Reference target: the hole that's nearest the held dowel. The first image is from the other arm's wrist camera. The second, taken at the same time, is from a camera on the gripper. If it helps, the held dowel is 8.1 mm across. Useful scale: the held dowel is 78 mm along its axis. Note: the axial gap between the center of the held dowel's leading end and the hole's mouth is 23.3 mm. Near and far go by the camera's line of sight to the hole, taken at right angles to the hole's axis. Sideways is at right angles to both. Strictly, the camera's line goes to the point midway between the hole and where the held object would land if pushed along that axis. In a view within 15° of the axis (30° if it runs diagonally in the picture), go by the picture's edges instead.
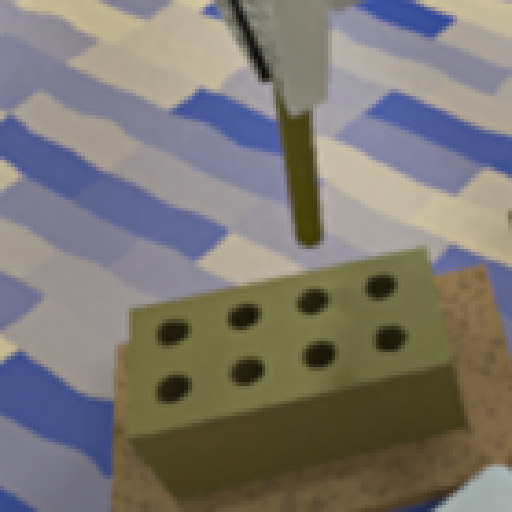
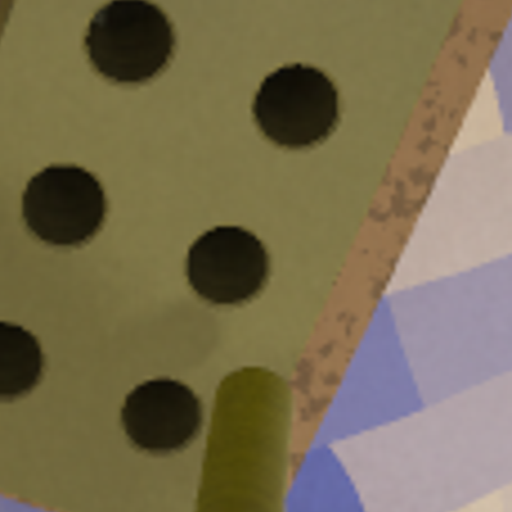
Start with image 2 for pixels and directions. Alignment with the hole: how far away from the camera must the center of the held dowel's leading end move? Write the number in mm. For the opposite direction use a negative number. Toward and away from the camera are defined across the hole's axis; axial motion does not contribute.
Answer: -6
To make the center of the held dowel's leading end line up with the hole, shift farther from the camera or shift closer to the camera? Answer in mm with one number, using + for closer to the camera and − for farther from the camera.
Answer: 6
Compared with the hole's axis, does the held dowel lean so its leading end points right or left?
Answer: Right
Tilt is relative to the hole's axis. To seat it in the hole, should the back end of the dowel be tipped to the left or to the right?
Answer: right
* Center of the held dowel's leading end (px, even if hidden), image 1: (309, 237)
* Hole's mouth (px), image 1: (312, 301)
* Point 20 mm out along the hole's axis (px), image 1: (293, 255)
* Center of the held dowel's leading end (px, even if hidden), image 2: (254, 400)
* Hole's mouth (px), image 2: (227, 266)
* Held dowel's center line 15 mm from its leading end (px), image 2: (243, 482)
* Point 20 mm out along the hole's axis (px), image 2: (248, 333)
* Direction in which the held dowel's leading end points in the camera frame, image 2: [0.15, -0.50, 0.85]
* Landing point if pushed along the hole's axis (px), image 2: (229, 315)
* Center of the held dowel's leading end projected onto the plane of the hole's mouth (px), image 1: (330, 290)
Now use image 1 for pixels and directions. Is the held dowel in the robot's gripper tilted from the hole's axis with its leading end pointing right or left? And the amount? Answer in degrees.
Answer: Left, 8.2 deg
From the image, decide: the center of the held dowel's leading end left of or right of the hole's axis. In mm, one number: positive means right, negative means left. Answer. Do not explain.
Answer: 6
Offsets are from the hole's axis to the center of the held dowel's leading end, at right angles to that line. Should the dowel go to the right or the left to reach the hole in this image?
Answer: The left
